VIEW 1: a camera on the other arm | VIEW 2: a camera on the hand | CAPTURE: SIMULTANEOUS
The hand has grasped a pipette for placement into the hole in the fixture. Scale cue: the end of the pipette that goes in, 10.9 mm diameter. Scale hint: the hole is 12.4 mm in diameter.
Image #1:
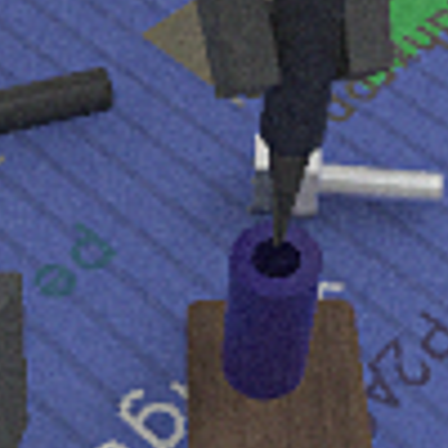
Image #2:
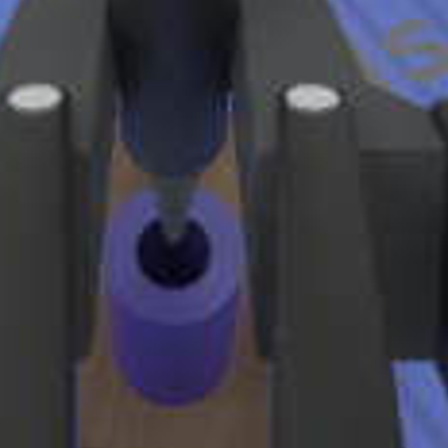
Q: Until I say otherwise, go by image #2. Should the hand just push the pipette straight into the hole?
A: Yes. It's lined up and straight, so guide it straight in.

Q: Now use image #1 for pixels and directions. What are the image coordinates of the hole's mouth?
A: (276, 258)

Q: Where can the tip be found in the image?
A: (278, 242)

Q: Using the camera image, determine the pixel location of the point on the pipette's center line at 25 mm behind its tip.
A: (286, 177)

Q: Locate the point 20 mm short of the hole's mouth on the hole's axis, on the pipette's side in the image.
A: (282, 207)

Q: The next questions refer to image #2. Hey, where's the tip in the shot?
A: (173, 236)

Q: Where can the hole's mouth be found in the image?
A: (173, 251)

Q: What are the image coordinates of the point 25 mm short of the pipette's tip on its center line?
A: (173, 172)

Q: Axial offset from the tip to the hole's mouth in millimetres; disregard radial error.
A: 6.3 mm

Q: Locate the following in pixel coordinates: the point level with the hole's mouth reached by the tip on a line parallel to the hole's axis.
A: (173, 251)

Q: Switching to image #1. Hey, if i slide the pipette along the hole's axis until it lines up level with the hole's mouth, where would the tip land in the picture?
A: (276, 258)
